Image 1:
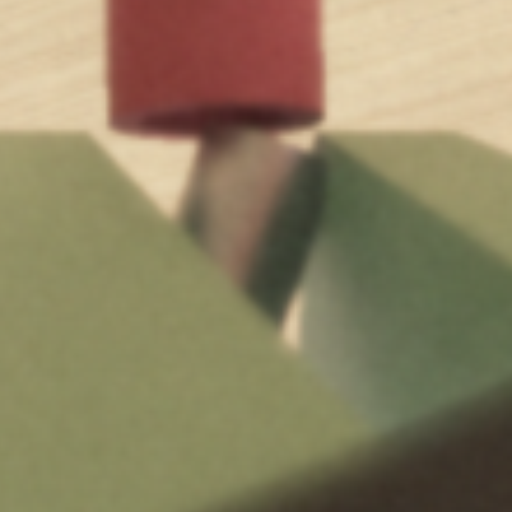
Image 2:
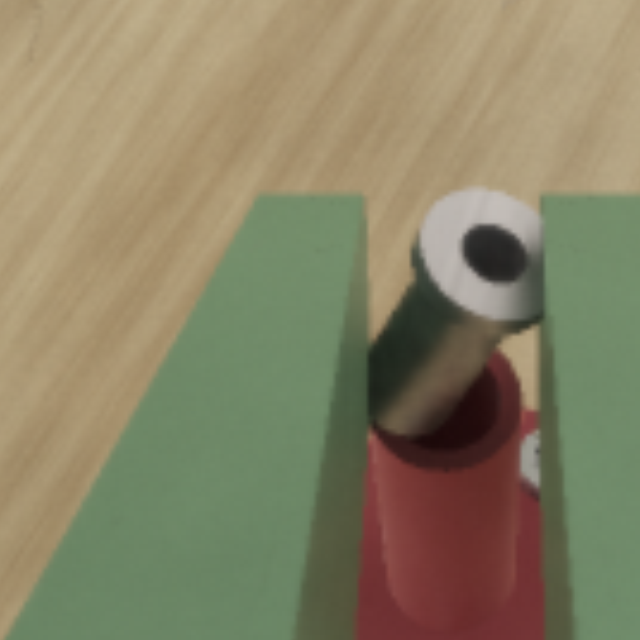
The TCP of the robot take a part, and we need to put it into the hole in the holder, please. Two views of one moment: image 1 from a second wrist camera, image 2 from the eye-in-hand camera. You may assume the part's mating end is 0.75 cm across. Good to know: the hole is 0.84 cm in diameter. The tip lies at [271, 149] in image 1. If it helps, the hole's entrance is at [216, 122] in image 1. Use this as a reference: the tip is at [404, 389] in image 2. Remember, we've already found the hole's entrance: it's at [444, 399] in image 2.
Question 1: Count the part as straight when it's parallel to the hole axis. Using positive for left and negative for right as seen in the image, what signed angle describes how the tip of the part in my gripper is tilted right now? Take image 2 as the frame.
20°
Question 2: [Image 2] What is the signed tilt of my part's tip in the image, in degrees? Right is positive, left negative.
-20°
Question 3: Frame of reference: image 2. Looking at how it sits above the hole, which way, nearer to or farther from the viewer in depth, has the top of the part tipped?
Away from the viewer
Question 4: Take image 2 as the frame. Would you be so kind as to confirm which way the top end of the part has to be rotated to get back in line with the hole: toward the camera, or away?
Toward
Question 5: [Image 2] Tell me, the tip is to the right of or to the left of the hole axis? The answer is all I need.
Left
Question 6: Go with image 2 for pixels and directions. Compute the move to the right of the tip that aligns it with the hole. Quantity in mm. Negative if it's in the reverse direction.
2.9
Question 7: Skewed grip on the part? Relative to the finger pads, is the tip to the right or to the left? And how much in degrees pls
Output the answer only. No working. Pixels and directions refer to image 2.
Left, 20°
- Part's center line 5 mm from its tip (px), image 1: [240, 237]
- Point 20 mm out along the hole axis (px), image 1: [226, 501]
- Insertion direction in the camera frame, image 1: [0.00, -0.99, 0.16]
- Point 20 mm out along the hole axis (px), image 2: [439, 260]
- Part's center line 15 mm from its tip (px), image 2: [474, 282]
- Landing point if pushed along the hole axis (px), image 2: [405, 398]
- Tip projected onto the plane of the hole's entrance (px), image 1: [270, 122]
